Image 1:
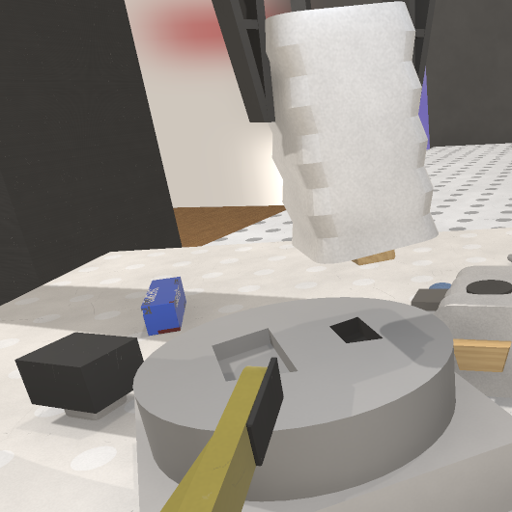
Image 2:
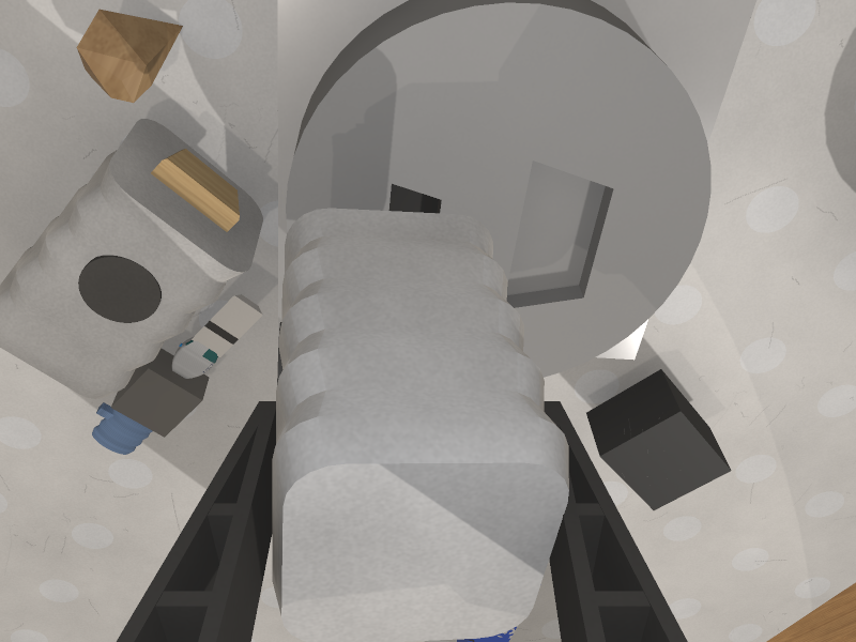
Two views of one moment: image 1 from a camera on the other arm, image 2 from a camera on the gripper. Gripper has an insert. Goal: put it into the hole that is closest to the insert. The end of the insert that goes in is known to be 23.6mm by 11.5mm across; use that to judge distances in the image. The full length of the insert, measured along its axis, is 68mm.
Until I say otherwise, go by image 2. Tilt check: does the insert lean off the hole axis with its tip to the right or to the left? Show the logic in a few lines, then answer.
Tip at (383, 287)
50 mm back along its center line: (406, 463)
If it were straight, that would be at (383, 462)
The difference has a component of 23.0 px to the right
At about 6.39 px/mm, that's 23.0 / 6.39 = 3.6 mm
Its rear end leans asin(3.6 / 50) = 4° that way, so its tip points to the left
Answer: Left

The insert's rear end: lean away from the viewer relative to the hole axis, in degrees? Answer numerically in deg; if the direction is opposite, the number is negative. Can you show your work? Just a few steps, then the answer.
Tip at (383, 287)
50 mm back along its center line: (406, 463)
If it were straight, that would be at (383, 462)
The difference has a component of 2.4 px away from the viewer
At about 4.5 px/mm, that's 2.4 / 4.5 = 0.5 mm
Its rear end leans asin(0.5 / 50) = 1° that way, so its tip points toward the viewer
Answer: 1

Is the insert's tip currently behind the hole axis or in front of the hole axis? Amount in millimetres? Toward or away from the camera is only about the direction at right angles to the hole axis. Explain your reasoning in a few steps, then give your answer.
Image 2: tip at (383, 287), hole at (412, 232)
Image 1: tip at (365, 256), hole at (353, 330)
Let g be the gap along the axis, d the offset away from image 2's camera, and s the offset to the right in image 2
s ≈ -6.8 mm
In image 2 it looks 11.1 mm out along the axis: 0.49 g + 0.87 d + 0.03 s = 11.1
In image 1 it looks 24.0 mm out along the axis: 0.93 g + 0.34 d - 0.15 s = 24.0
Solving: g = 25.1 mm, d = -1.2 mm
Answer: In front, 1.2 mm

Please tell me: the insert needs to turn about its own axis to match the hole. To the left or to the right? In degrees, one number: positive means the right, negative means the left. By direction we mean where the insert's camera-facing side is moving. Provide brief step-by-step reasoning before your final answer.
Across its tip, its midline runs from (357, 286) to (409, 288)
Matched to the hole, that would run from (357, 286) to (409, 287)
So it's rolled about 0°
Answer: 0
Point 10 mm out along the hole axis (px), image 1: (350, 303)
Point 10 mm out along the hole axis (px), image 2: (413, 253)
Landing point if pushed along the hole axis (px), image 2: (383, 228)
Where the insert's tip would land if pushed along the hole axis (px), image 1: (372, 326)

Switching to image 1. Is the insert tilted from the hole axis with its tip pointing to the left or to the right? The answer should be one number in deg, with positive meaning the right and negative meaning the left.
4

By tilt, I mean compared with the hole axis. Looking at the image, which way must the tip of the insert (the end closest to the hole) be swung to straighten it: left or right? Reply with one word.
left
